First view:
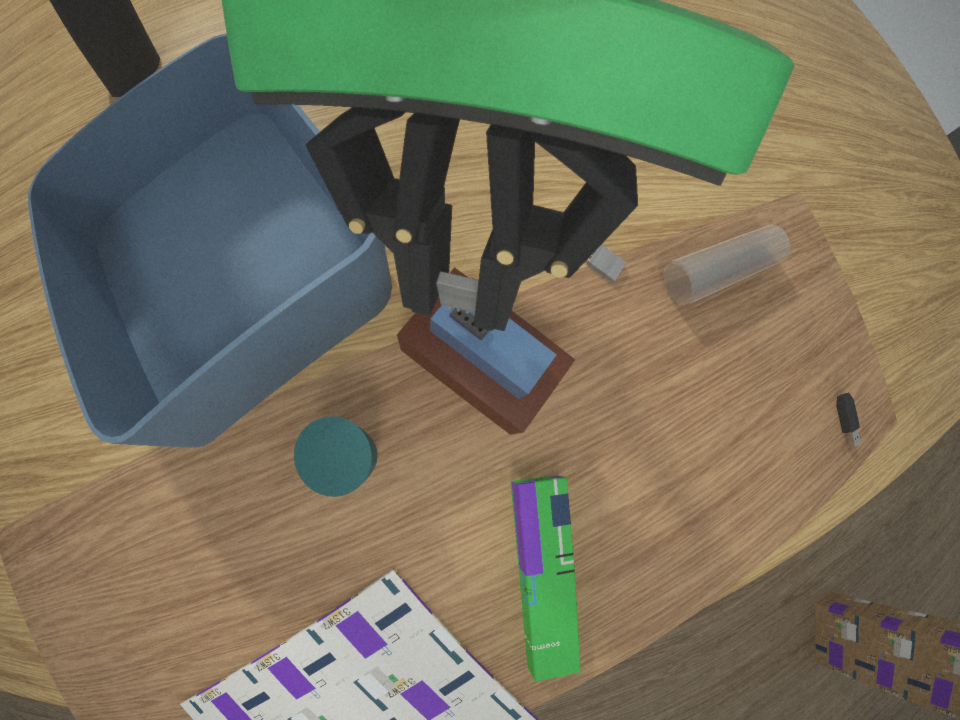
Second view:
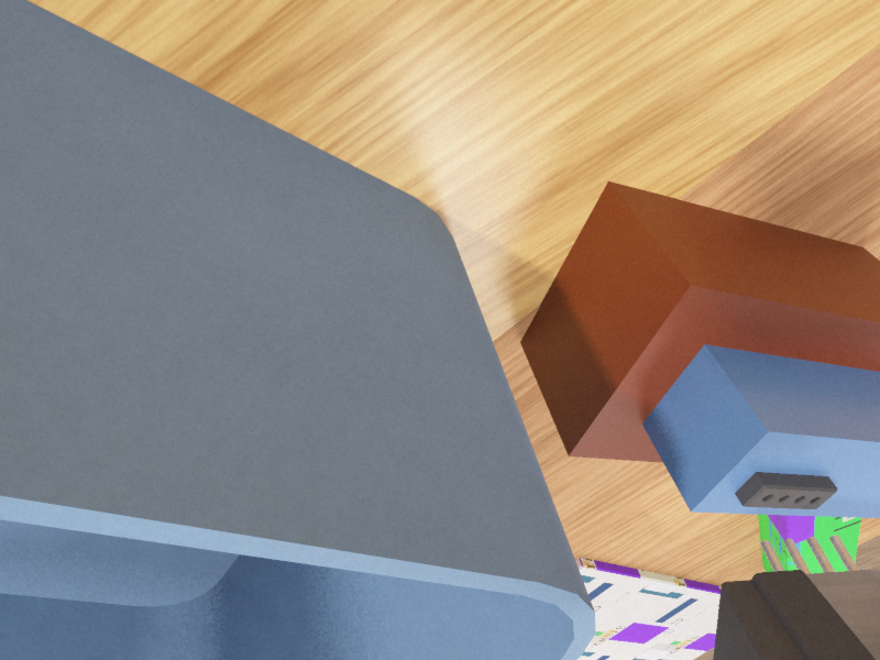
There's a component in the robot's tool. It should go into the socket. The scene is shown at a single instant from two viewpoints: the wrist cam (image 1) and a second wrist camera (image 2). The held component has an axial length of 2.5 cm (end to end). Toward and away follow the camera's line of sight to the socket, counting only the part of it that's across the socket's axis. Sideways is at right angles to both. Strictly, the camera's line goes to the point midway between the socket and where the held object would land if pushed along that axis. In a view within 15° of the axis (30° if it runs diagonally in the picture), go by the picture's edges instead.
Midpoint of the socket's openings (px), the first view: (470, 321)
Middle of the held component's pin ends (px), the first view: (463, 310)
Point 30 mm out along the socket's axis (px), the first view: (478, 296)
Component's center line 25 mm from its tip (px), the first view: (459, 281)
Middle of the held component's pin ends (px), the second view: (799, 540)
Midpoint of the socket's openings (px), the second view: (792, 499)
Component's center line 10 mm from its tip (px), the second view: (834, 603)
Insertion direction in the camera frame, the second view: [-0.20, -0.66, 0.73]
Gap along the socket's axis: 7.0 mm
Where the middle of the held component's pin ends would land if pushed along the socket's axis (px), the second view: (772, 500)
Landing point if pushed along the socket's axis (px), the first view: (461, 316)

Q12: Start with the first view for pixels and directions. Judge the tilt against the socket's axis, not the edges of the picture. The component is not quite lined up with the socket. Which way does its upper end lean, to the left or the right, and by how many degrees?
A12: To the left, 8°

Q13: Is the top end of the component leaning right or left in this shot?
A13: Left.

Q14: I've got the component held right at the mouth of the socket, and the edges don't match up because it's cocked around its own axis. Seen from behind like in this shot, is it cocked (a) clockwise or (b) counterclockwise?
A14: b

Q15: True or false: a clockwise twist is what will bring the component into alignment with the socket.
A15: True

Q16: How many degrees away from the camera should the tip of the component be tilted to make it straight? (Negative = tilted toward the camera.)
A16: 3°

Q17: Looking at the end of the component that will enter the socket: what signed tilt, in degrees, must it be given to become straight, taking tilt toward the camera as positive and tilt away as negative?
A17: -3°

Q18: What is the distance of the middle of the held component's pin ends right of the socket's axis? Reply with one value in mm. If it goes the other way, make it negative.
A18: -3.7

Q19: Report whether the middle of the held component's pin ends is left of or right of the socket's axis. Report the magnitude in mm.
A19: Left, 3.7 mm

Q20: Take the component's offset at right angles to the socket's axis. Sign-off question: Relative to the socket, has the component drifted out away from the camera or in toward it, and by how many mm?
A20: Out away from the camera, 0.9 mm

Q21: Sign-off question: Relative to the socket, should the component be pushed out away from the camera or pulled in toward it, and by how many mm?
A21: In toward the camera, 0.9 mm
